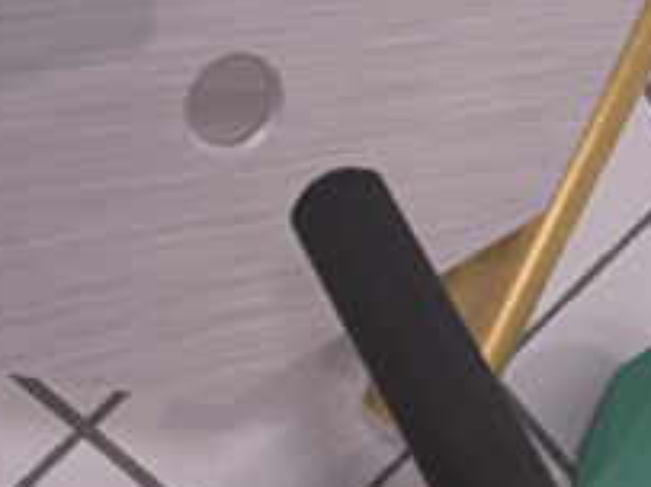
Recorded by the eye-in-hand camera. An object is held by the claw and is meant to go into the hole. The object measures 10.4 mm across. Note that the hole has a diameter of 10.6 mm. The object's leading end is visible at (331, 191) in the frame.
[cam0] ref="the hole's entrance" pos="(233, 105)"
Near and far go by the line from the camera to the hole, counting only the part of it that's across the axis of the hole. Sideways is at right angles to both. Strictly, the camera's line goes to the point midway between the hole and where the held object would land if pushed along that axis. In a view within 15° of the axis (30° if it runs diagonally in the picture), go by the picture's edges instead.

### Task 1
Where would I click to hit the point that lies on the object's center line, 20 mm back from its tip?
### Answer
(418, 352)
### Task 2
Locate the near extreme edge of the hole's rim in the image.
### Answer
(202, 79)
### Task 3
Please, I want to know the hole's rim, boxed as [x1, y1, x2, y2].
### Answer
[190, 60, 276, 149]
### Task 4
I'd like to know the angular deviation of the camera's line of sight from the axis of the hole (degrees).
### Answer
32
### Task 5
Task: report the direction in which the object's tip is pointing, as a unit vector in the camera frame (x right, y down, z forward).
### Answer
[-0.44, -0.77, 0.46]
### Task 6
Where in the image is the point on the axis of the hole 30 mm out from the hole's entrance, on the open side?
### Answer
(359, 212)
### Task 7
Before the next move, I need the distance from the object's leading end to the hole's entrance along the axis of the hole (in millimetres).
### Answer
25
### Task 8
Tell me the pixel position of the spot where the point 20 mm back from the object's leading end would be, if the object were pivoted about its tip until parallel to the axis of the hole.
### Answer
(432, 278)
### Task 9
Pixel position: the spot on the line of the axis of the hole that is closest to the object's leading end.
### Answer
(338, 194)
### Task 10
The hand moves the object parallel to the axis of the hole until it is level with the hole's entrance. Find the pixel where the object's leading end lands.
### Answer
(227, 102)
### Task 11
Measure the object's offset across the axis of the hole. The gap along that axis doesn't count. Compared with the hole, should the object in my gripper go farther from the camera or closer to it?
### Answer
It should go farther from the camera.
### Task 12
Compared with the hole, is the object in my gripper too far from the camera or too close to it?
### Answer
It's too close to the camera.
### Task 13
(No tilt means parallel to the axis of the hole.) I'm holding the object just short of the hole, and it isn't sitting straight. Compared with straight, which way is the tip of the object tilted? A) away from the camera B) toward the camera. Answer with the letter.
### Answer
B
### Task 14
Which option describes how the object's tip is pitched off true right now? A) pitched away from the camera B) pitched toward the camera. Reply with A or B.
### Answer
B
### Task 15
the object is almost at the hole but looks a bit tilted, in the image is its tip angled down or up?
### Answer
its tip is angled up.
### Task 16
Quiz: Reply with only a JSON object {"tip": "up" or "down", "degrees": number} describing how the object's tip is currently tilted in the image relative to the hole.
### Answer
{"tip": "up", "degrees": 18}
